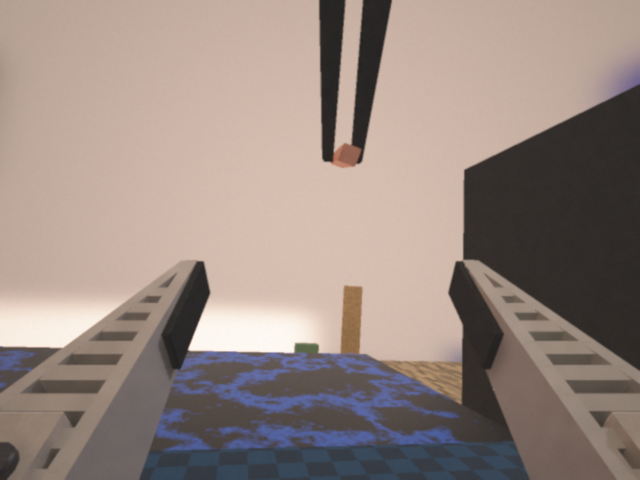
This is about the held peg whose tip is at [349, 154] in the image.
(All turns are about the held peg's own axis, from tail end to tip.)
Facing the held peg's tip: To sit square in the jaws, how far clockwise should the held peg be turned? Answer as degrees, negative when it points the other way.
-16
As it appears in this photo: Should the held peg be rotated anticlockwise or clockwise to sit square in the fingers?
anticlockwise
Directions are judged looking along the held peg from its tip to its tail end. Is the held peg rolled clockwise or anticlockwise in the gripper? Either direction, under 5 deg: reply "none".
clockwise
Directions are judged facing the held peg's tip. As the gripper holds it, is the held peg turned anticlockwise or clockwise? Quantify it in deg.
16 deg clockwise
